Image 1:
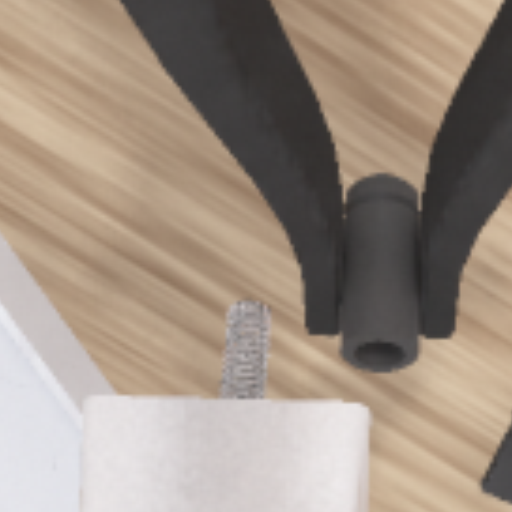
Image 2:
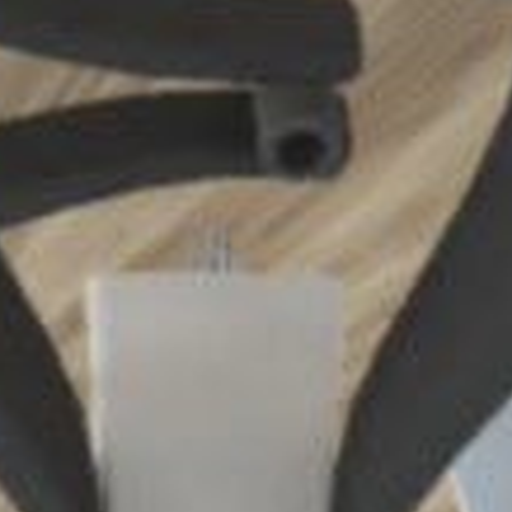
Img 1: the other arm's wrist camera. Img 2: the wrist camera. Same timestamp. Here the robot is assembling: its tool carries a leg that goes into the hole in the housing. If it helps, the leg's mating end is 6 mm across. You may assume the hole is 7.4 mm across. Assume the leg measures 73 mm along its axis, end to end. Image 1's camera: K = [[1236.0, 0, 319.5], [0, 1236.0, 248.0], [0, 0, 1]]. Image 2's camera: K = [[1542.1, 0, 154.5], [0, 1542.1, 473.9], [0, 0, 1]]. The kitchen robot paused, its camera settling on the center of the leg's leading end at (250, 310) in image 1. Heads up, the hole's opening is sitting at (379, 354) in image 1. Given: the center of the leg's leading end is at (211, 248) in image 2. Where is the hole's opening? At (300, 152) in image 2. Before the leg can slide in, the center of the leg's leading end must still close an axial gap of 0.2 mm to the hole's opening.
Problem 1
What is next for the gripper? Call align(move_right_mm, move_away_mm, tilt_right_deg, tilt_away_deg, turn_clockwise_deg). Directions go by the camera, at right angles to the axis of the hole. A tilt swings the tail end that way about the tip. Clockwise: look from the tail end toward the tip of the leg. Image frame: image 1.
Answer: align(18.1, 10.5, 0, 0, 0)
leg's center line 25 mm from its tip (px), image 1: (234, 483)
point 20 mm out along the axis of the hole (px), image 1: (377, 486)
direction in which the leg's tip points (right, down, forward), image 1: [0.05, -0.82, 0.57]
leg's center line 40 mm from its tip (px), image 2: (213, 466)
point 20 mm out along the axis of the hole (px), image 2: (308, 255)
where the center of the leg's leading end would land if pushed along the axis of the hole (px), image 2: (211, 247)
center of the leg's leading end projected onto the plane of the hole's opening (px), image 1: (250, 309)
